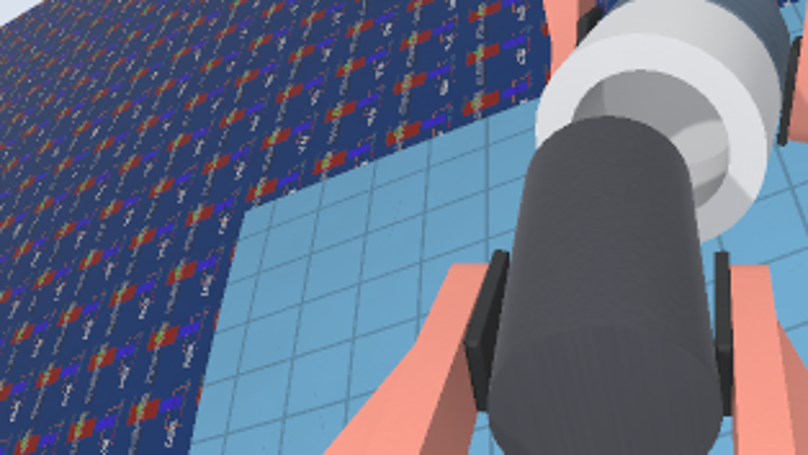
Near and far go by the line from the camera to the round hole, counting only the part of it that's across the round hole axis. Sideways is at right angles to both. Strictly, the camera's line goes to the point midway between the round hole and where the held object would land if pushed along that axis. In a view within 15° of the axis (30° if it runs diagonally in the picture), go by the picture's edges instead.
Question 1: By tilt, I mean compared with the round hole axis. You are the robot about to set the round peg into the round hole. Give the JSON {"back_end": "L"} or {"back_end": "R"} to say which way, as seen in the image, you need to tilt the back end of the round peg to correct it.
{"back_end": "L"}

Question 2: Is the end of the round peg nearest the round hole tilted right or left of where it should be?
left

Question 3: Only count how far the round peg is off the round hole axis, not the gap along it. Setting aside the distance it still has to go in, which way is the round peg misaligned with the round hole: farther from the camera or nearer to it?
Farther

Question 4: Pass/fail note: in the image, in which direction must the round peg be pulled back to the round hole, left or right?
Right

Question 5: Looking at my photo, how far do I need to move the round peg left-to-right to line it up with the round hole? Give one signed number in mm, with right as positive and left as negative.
+2 mm
